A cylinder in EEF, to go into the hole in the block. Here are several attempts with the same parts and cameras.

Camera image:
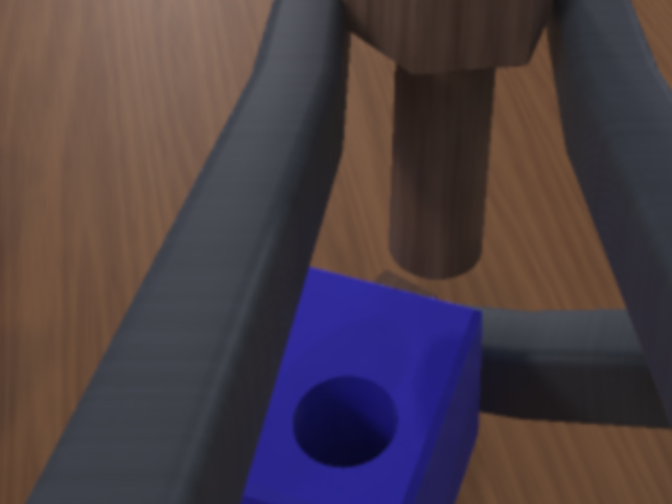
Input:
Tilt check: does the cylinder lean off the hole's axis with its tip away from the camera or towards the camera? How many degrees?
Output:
Towards, 3.9 degrees
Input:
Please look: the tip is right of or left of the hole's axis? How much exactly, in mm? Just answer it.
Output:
Right, 13.0 mm
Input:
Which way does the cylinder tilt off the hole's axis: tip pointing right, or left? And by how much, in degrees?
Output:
Left, 2.3 degrees

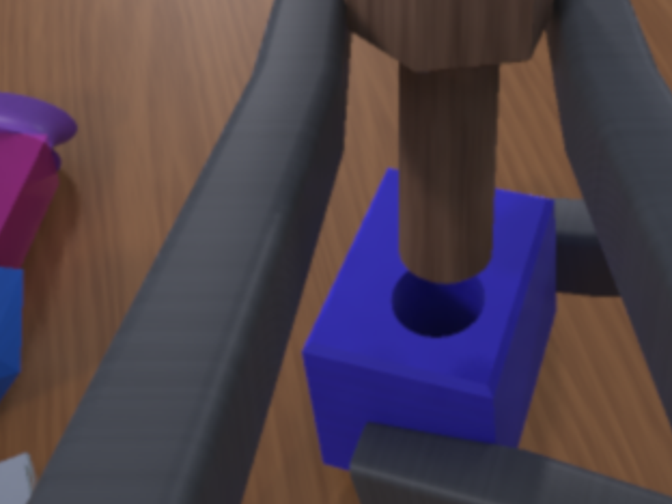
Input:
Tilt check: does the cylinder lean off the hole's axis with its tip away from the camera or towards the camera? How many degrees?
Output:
Towards, 8.0 degrees
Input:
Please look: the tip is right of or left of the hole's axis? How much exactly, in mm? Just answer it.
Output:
Right, 1.6 mm
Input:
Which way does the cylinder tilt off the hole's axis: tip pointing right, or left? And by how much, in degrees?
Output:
Left, 4.9 degrees

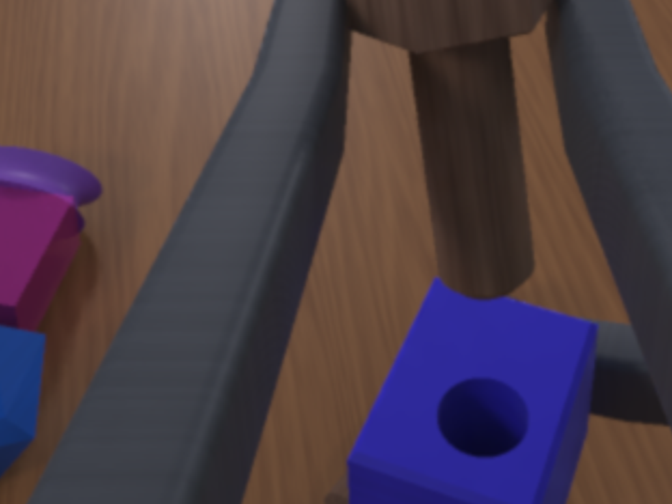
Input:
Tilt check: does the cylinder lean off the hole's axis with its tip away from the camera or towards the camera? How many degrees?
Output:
Towards, 13.5 degrees
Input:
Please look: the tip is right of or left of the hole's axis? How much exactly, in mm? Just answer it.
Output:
0.0 mm
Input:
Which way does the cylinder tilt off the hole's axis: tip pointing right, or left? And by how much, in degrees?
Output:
Right, 8.1 degrees

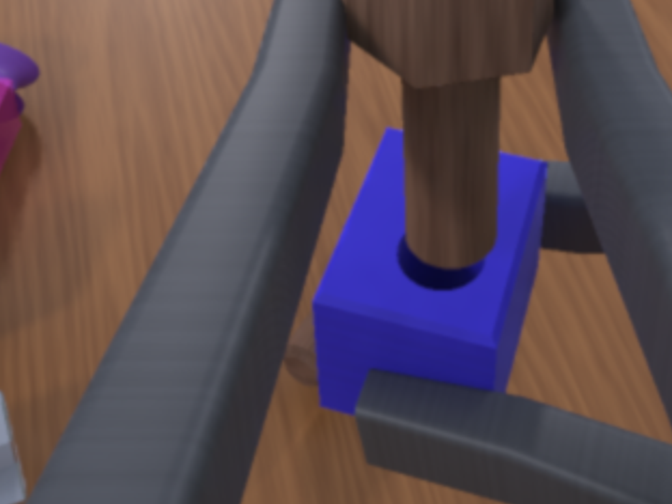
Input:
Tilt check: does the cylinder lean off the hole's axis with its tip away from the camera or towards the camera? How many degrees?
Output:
Towards, 4.3 degrees
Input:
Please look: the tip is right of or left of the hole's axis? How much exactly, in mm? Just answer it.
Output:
Right, 1.5 mm
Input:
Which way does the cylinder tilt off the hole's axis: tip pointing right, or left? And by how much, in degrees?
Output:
Right, 1.2 degrees

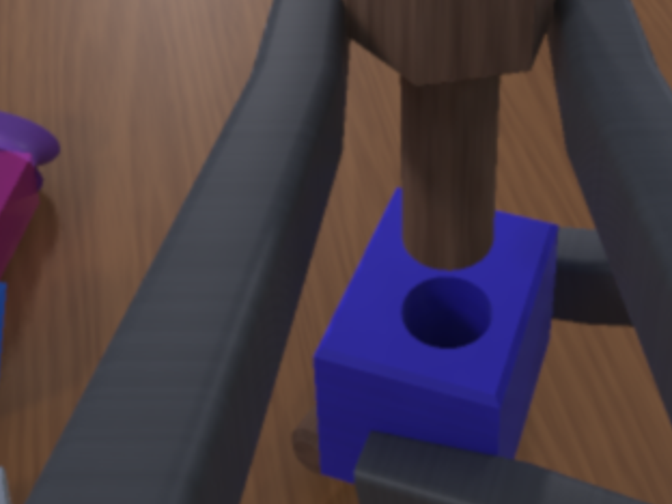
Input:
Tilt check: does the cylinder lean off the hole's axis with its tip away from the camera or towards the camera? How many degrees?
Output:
0.0 degrees
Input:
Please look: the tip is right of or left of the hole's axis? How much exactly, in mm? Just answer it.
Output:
0.0 mm
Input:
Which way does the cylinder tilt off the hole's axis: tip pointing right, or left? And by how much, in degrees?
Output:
0.0 degrees

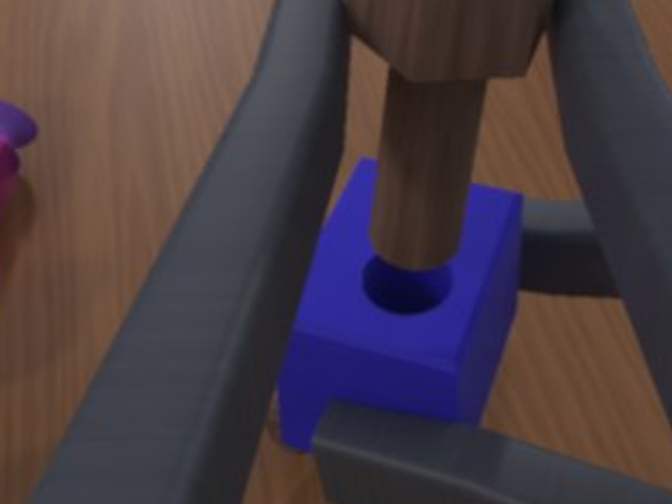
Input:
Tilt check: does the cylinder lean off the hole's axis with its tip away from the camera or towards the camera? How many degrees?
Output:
Towards, 0.2 degrees
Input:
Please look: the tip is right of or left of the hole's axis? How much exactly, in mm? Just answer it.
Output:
Right, 0.9 mm
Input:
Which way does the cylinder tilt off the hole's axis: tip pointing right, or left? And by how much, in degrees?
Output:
Left, 6.3 degrees

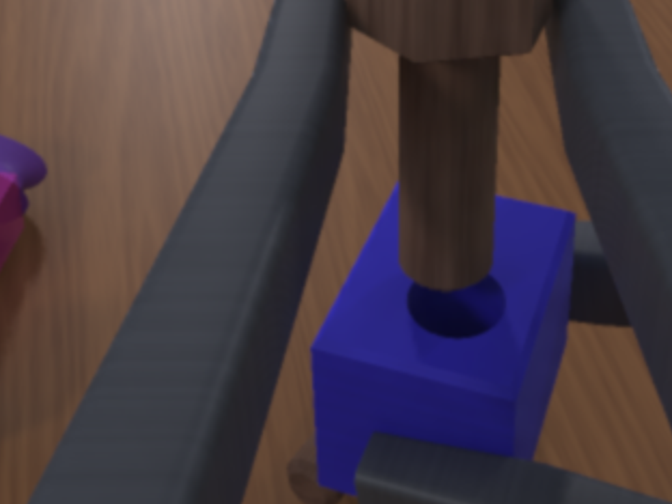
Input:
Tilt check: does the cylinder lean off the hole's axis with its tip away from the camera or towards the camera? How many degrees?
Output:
Towards, 5.7 degrees
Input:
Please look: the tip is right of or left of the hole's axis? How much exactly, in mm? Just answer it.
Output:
Left, 1.6 mm
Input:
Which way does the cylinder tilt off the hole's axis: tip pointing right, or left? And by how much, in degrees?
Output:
Left, 0.4 degrees

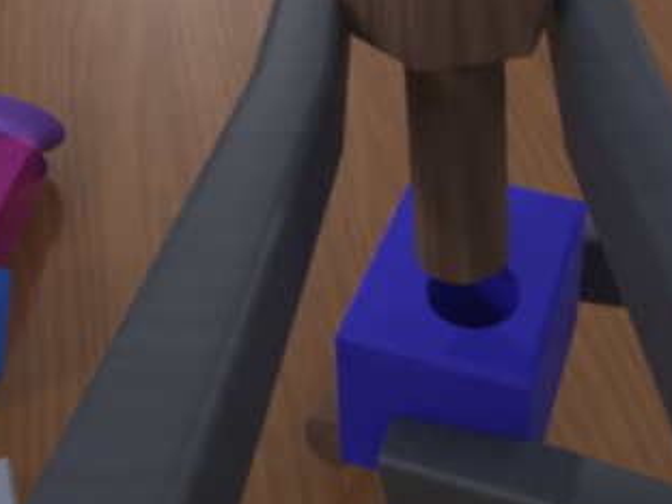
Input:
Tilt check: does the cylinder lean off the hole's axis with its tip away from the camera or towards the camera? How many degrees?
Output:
Towards, 5.8 degrees
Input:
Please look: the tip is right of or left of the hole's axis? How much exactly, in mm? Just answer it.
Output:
Left, 1.7 mm
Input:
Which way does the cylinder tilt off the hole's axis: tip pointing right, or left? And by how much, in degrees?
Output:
Right, 3.0 degrees
